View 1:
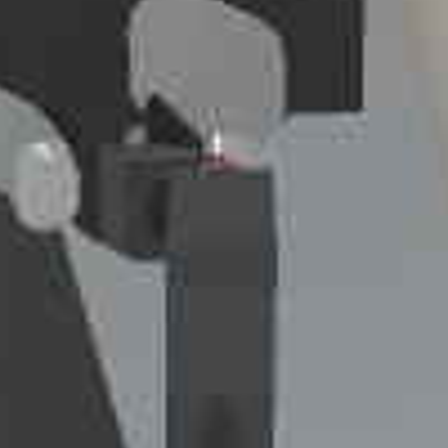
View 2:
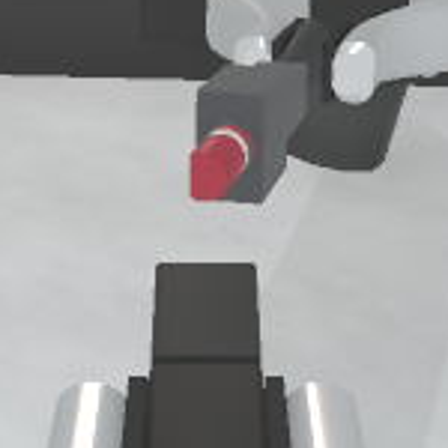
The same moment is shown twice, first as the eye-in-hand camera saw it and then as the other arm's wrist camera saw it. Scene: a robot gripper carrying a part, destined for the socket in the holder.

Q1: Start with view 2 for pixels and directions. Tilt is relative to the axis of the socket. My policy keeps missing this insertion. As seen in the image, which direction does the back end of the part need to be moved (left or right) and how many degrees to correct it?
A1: Left, 12.7 degrees
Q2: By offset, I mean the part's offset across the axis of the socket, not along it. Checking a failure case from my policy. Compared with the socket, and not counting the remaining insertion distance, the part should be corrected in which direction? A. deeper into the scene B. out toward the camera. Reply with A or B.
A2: A
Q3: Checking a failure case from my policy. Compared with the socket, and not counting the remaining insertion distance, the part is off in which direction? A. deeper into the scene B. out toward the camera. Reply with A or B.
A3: B
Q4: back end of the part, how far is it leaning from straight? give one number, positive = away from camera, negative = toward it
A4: +15.8°
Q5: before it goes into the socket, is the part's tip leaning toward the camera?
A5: yes
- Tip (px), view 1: [221, 188]
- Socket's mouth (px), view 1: [178, 209]
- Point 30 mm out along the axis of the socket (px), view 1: [236, 230]
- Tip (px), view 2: [203, 177]
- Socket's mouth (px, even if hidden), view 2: [206, 301]
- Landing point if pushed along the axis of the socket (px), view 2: [202, 275]
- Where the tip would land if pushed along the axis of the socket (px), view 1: [180, 176]
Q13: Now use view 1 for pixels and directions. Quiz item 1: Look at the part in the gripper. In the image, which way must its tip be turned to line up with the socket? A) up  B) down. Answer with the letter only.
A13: B
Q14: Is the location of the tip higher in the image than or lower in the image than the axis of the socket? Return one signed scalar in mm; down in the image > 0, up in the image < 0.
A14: -3.8
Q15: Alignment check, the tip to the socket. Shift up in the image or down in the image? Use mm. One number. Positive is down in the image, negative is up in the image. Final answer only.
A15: +3.8
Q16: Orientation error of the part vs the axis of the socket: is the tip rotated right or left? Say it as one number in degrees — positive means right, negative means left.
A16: +12.1
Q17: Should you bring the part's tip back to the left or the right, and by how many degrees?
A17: The left, 12.1°
